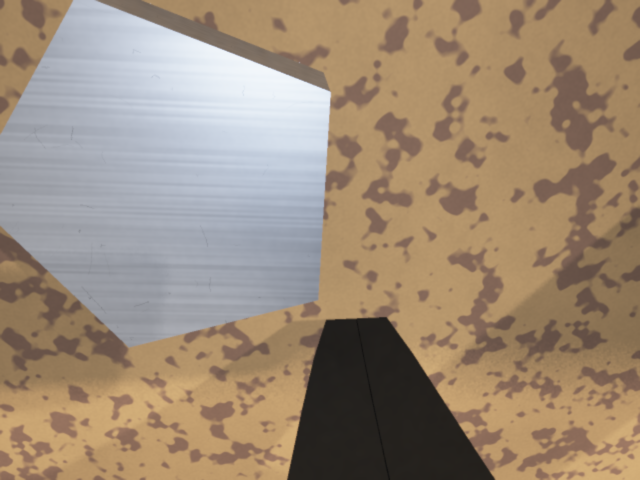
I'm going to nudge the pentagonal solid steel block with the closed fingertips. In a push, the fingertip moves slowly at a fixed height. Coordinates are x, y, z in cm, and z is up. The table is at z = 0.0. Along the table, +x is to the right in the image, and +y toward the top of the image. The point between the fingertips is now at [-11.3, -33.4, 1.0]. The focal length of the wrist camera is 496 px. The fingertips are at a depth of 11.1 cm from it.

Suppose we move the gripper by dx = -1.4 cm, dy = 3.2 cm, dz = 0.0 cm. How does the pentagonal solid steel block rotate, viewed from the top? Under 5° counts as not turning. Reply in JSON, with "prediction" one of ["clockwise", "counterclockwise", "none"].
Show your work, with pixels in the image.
The push goes from [355, 334] to [289, 200].
In the image, it goes mostly up.
The center of mass is at [181, 179].
The push's line passes right of the center of mass.
Pushing up, right of the center of mass, turns it counterclockwise.
Answer: {"prediction": "counterclockwise"}
